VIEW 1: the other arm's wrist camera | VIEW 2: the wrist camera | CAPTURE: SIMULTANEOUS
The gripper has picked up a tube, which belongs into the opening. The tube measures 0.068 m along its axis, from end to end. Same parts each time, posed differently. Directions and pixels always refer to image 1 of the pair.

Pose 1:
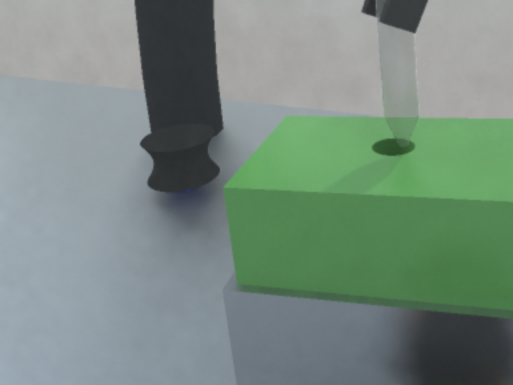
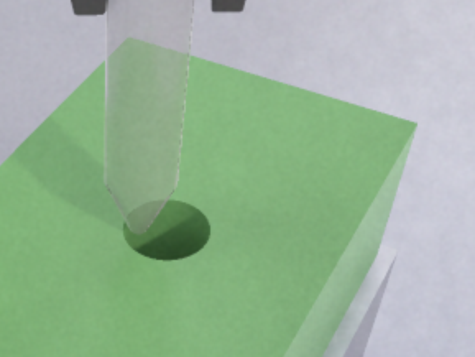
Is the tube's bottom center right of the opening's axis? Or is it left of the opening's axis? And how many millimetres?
4 mm right
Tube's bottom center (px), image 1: (403, 145)
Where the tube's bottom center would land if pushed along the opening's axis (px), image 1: (403, 150)

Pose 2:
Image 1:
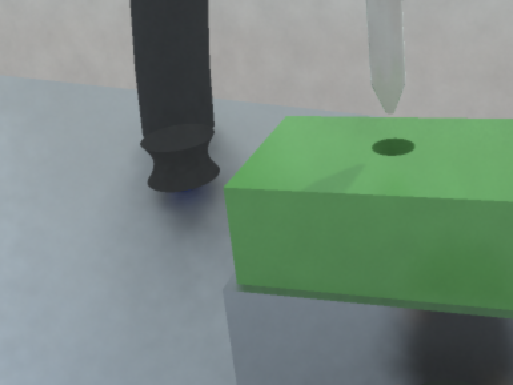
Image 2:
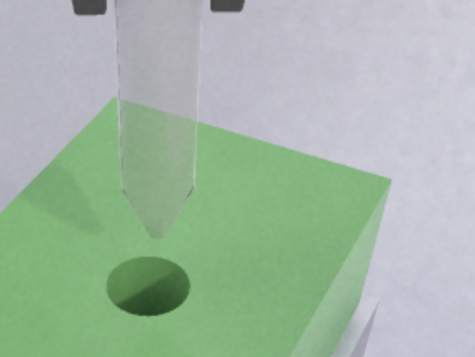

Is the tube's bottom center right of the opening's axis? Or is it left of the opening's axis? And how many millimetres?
1 mm left
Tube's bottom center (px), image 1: (389, 112)
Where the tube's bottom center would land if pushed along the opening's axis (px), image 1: (391, 144)

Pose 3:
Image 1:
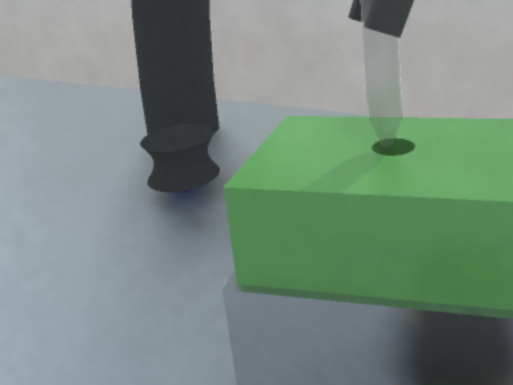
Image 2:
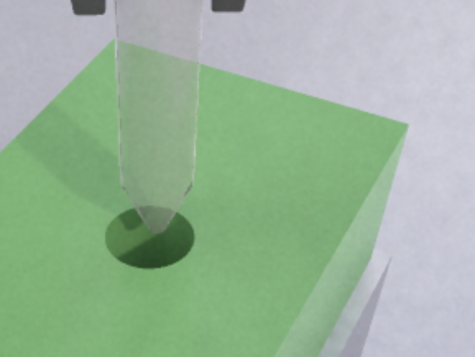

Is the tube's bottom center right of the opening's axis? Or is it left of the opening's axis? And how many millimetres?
2 mm left
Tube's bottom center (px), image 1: (386, 145)
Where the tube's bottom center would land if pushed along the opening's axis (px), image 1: (386, 146)

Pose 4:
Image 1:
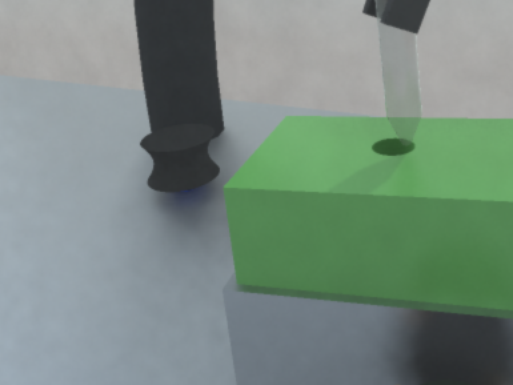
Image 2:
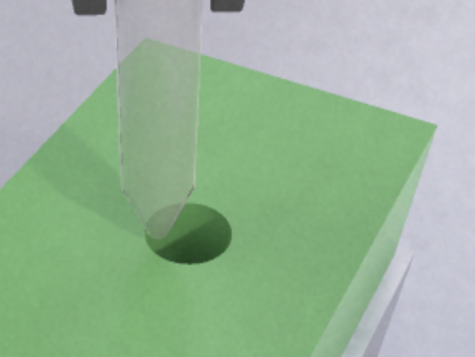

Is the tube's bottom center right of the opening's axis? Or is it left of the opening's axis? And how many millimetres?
5 mm right
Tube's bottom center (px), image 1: (406, 143)
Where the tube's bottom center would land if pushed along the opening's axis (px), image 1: (407, 150)

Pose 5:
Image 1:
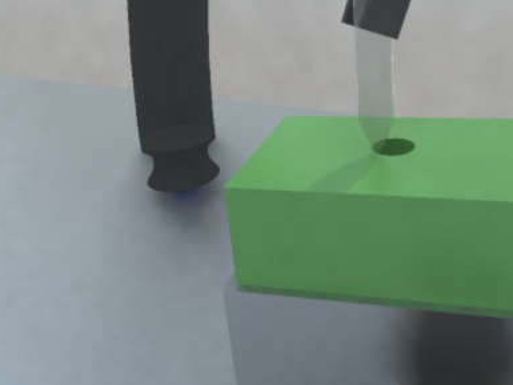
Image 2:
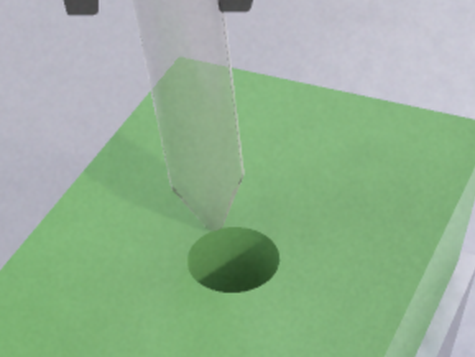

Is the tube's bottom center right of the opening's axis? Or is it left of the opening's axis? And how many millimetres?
6 mm left
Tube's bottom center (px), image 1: (377, 148)
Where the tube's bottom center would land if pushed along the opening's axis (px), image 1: (377, 152)
